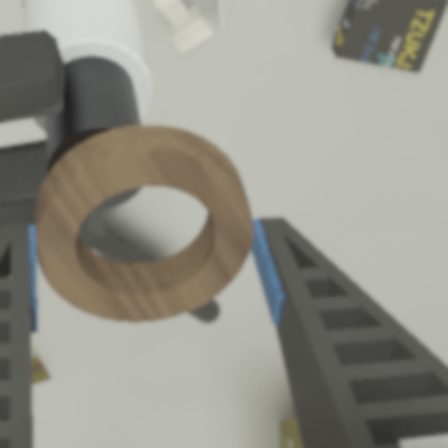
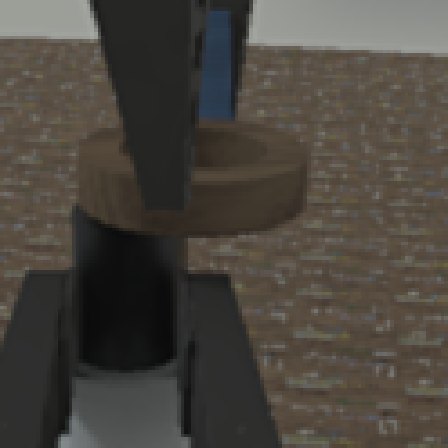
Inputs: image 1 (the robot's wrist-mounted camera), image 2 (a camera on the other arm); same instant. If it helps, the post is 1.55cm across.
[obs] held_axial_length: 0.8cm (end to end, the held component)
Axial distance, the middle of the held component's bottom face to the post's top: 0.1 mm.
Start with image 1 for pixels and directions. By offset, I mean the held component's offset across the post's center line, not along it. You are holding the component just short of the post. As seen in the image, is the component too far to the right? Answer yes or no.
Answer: Yes
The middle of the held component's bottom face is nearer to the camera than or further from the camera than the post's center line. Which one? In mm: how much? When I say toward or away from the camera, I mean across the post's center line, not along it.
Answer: further, 9 mm
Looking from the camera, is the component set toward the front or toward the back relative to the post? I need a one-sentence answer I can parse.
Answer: It is set toward the back.
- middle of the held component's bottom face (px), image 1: x=140, y=211
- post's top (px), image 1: x=98, y=170
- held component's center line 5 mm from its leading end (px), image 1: x=143, y=231
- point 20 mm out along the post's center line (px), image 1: x=107, y=253
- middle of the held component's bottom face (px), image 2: x=192, y=198
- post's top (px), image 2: x=126, y=210
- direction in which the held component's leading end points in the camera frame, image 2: [0.00, 0.92, 0.39]
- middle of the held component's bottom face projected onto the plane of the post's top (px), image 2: x=192, y=199
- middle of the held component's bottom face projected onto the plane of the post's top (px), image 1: x=140, y=211
